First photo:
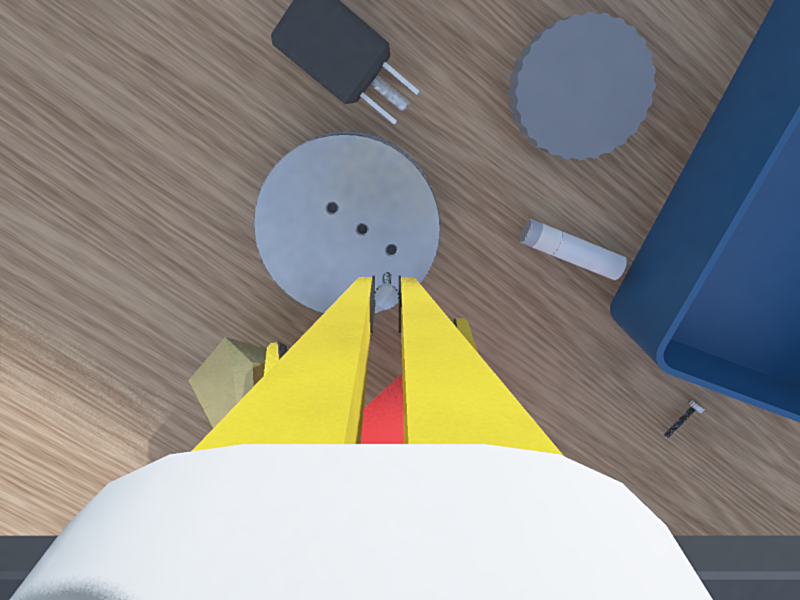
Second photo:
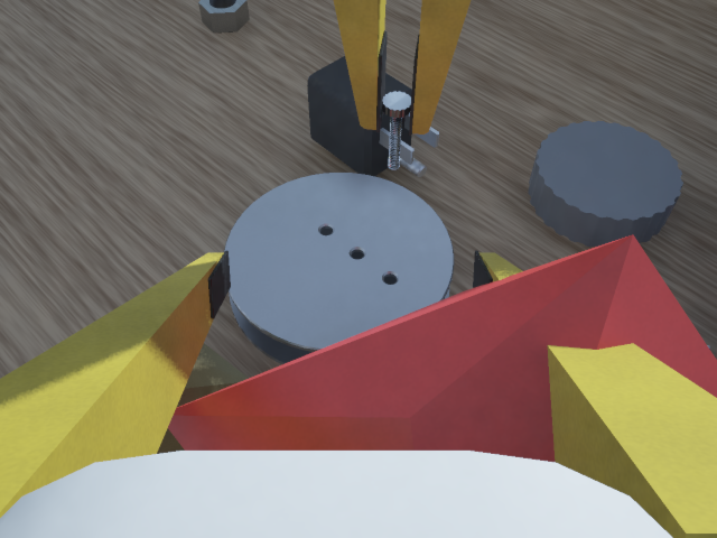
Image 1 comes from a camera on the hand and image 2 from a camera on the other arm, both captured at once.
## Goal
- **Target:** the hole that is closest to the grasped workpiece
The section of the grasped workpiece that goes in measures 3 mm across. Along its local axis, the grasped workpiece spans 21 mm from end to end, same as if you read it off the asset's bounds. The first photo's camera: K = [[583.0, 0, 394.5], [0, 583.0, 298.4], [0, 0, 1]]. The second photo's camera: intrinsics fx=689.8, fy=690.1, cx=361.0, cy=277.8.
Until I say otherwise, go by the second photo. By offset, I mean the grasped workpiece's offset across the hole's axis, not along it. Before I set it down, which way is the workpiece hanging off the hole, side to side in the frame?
Left
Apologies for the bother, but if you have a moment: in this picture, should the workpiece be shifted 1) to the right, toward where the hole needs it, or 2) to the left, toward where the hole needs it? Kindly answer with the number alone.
1
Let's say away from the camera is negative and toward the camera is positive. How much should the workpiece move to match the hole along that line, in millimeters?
+3.0 mm
